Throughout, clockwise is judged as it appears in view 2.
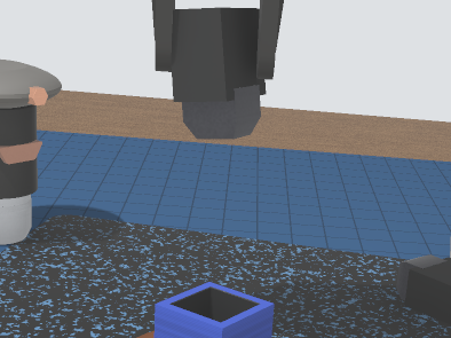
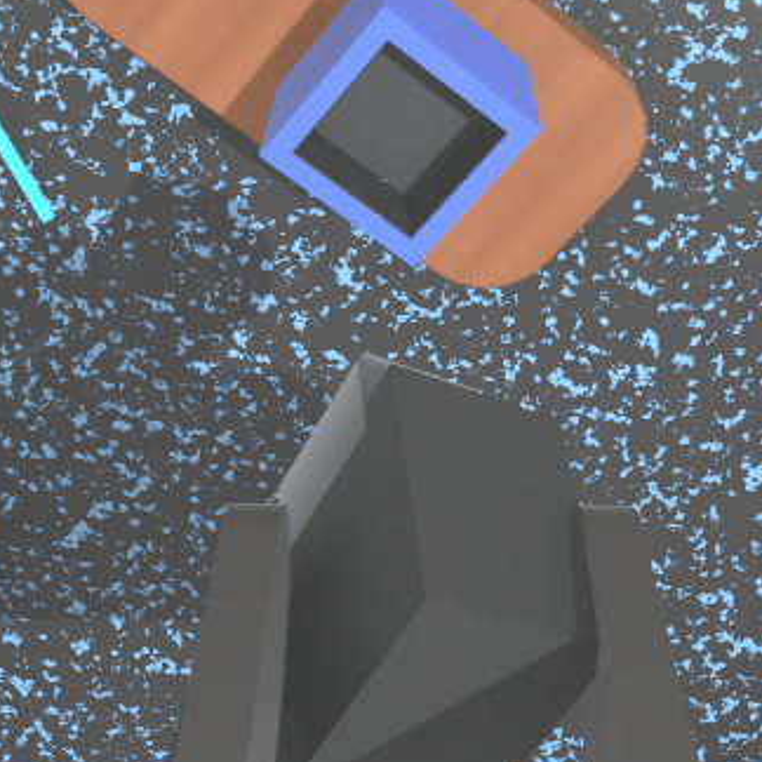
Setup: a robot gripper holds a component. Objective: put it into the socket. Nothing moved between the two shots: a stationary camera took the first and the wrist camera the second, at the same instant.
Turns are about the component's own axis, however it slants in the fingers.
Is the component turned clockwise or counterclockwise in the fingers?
Clockwise
